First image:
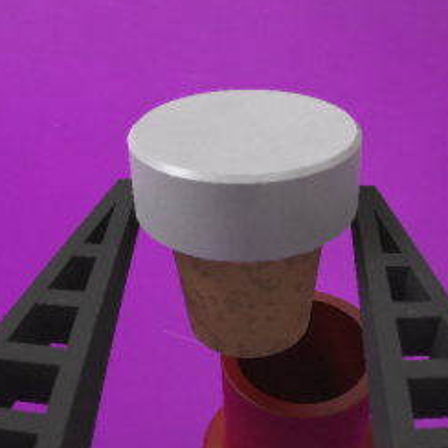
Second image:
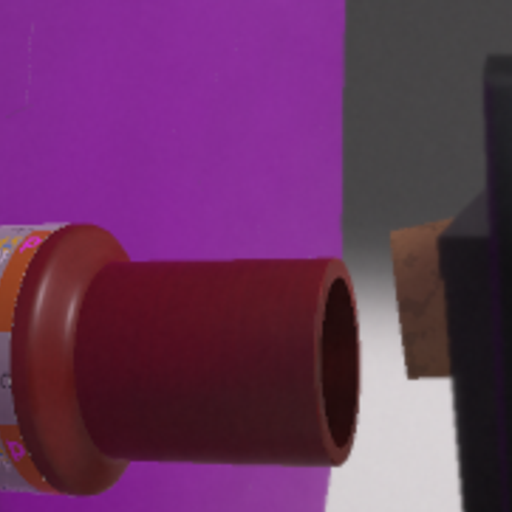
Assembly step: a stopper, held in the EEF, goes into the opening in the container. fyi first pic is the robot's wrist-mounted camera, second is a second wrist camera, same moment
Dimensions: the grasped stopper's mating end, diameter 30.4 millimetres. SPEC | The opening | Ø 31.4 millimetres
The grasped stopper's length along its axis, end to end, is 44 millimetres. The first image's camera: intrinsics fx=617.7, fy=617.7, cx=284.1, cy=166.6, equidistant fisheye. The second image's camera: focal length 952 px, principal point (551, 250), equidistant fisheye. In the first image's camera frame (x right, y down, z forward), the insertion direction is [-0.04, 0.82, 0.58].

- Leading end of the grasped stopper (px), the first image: (249, 317)
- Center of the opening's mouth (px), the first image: (302, 347)
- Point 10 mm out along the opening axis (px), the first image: (305, 320)
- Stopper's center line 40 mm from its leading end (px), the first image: (245, 147)
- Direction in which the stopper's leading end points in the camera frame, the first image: [-0.01, 0.90, 0.43]
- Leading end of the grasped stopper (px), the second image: (398, 305)
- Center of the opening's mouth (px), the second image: (341, 362)
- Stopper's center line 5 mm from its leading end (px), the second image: (427, 302)
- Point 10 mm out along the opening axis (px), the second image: (395, 362)
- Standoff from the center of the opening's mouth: 11.9 mm
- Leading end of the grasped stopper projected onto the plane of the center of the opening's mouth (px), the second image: (331, 306)
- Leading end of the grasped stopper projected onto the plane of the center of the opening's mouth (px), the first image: (249, 350)
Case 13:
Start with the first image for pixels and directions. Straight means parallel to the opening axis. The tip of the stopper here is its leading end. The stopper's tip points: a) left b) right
b
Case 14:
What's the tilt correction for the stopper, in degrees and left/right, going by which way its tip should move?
1.7° left
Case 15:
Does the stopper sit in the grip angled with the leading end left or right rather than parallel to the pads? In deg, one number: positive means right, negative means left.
1.5
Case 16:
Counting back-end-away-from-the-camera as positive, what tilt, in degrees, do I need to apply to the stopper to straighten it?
-9.7 degrees
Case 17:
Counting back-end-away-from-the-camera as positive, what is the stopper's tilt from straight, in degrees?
9.7 degrees
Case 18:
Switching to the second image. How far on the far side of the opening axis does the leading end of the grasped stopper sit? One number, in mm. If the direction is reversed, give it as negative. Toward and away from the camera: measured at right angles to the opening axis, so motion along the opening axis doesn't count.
-7.1
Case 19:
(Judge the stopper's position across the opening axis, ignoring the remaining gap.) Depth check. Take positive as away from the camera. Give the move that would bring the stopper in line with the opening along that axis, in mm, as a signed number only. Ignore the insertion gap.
+7.1
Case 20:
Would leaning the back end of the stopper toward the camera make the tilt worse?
No
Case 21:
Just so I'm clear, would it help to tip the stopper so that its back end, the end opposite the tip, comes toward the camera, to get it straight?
Yes
